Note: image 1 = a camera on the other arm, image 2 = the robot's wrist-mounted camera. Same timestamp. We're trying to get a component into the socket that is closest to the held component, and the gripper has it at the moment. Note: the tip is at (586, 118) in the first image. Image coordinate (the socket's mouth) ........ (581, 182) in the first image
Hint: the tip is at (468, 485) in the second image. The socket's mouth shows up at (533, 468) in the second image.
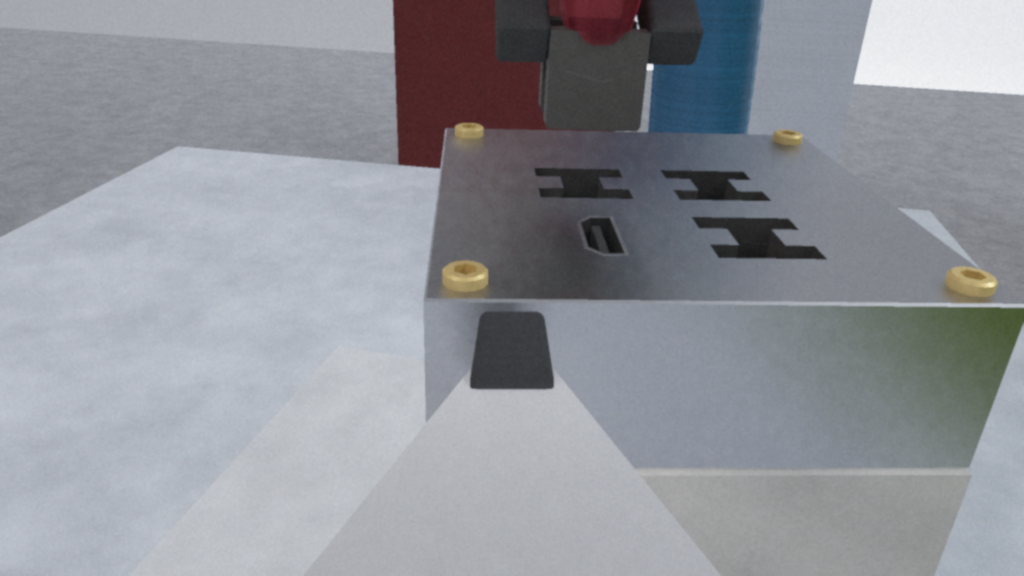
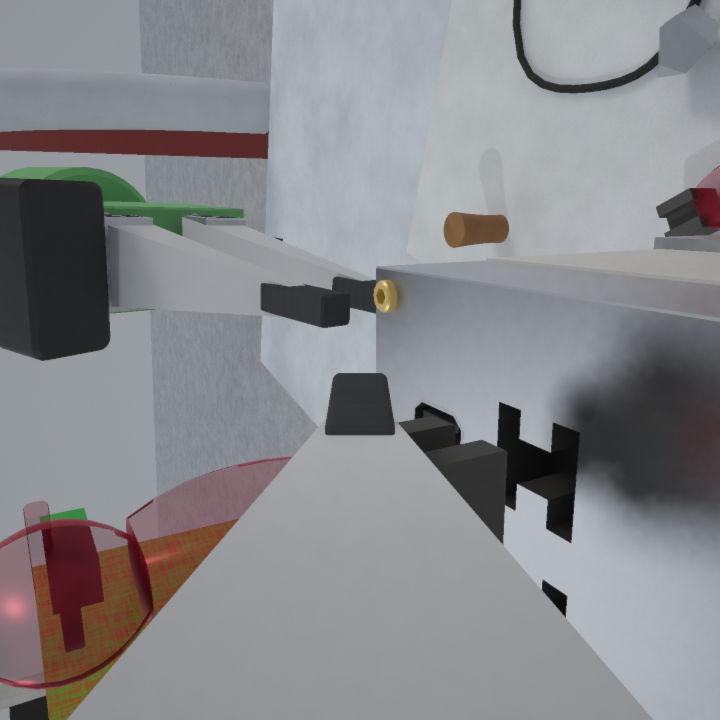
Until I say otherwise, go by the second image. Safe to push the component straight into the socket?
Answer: Yes. It's lined up and straight, so slide it straight in.

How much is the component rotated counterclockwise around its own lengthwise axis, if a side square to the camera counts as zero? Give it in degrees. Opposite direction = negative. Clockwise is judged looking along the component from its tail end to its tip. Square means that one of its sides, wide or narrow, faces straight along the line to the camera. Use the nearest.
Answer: -30

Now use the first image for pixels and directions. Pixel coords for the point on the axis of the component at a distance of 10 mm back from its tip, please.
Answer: (591, 62)

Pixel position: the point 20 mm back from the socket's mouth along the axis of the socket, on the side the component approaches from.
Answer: (589, 75)

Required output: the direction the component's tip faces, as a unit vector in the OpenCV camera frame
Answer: [-0.04, 0.89, 0.45]

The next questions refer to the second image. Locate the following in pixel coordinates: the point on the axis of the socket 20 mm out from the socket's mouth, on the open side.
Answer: (423, 496)

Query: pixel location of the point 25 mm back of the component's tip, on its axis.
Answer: (309, 526)

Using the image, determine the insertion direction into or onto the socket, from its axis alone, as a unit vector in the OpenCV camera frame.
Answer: [0.88, -0.11, 0.46]

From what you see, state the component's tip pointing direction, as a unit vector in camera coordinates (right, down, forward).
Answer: [0.88, -0.12, 0.46]

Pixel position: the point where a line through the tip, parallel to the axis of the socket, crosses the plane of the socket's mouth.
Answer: (533, 468)

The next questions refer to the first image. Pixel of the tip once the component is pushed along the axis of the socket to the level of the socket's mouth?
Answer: (581, 182)
